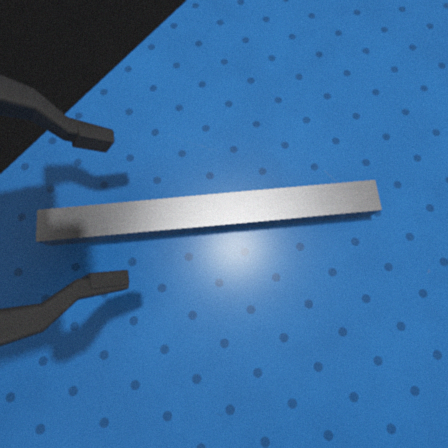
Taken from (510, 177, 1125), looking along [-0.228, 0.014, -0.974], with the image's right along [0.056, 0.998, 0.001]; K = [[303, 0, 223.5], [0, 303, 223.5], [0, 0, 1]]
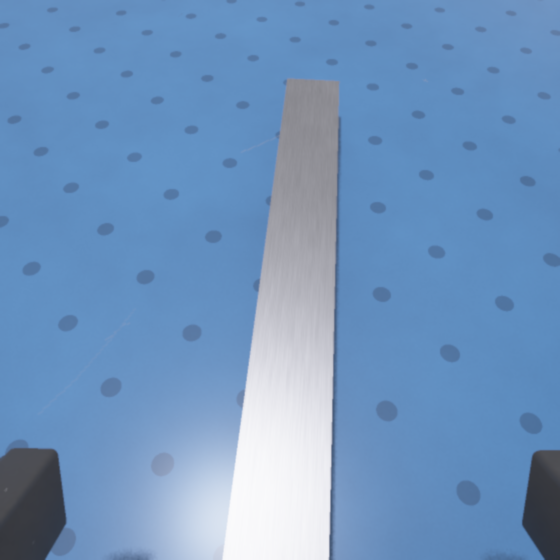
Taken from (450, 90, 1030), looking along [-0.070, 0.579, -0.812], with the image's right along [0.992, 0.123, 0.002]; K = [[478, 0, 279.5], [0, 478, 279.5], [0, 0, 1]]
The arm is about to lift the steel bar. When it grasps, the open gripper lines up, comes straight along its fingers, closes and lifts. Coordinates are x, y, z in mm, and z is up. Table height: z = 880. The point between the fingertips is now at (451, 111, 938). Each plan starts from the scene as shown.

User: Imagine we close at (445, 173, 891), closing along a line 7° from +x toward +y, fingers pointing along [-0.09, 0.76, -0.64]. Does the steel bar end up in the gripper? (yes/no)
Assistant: yes

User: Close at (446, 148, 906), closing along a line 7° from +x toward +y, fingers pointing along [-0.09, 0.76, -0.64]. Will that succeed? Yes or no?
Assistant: No

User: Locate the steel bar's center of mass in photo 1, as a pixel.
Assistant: (210, 213)

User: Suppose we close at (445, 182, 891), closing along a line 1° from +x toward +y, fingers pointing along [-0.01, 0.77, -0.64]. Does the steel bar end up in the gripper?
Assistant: Yes.

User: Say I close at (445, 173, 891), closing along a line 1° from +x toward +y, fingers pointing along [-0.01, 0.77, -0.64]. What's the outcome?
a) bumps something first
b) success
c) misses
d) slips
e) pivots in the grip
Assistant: b

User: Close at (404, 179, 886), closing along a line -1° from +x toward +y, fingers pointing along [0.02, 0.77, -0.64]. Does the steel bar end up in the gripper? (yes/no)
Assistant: no

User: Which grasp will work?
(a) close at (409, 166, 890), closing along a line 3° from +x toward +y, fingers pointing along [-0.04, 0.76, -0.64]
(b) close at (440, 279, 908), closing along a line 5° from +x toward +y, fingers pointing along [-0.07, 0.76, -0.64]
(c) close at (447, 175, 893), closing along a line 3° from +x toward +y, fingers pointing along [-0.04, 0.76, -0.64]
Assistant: (c)
